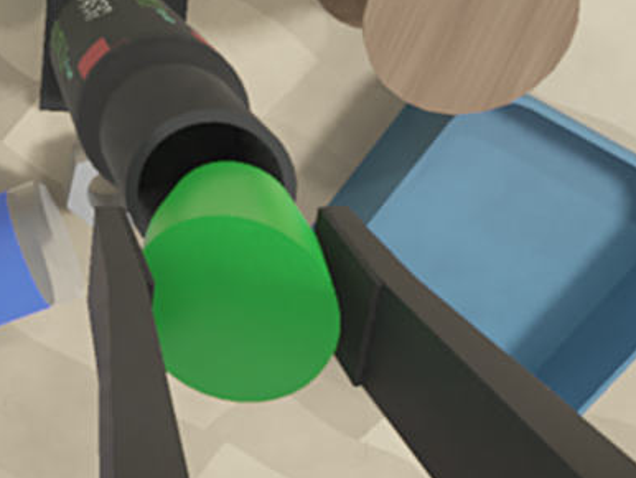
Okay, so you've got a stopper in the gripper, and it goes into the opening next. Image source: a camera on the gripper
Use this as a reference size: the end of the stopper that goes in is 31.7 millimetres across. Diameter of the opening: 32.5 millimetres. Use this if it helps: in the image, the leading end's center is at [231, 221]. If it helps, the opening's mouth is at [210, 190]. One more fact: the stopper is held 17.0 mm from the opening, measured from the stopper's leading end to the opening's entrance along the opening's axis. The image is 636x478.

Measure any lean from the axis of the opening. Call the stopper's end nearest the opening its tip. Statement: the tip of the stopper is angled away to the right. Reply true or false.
true
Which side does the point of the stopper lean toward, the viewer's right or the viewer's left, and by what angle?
The viewer's right, 16°
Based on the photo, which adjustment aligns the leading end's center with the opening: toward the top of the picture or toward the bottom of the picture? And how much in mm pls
Down, 0.3 mm
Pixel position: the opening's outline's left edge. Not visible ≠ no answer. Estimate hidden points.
[137, 188]
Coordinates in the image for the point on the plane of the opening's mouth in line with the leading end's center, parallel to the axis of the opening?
[210, 188]
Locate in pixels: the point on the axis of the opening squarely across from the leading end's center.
[231, 222]
